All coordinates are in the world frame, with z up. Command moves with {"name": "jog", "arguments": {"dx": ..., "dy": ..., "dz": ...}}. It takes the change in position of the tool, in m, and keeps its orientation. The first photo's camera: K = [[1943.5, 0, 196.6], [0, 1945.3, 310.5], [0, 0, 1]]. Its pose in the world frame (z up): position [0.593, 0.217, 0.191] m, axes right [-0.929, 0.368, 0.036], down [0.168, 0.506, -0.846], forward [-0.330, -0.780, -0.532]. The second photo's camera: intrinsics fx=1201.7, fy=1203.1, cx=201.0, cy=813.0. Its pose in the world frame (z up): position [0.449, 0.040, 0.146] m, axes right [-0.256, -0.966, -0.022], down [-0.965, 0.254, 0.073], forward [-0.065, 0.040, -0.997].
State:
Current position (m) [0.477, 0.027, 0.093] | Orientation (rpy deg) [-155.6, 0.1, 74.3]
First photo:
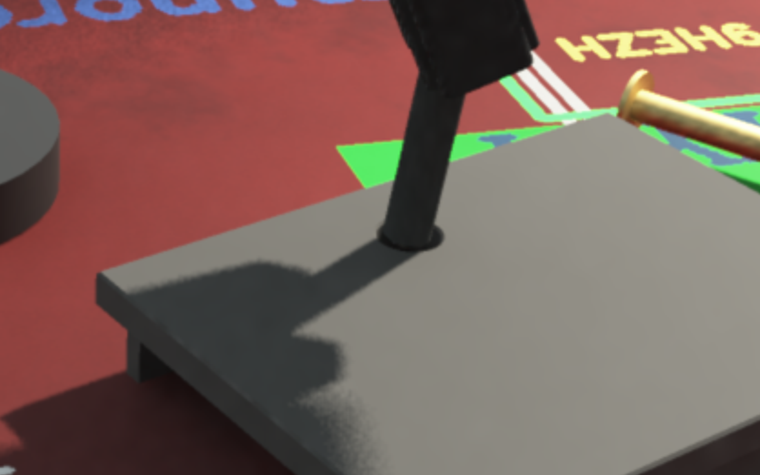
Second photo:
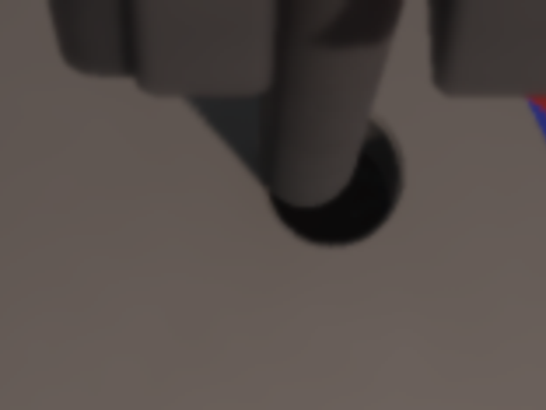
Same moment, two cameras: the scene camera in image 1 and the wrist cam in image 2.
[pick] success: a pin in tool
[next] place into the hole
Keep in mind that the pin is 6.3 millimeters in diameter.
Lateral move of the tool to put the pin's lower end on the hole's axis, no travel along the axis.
{"name": "jog", "arguments": {"dx": -0.001, "dy": -0.001, "dz": 0.000}}

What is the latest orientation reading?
[-155.6, 0.1, 74.3]
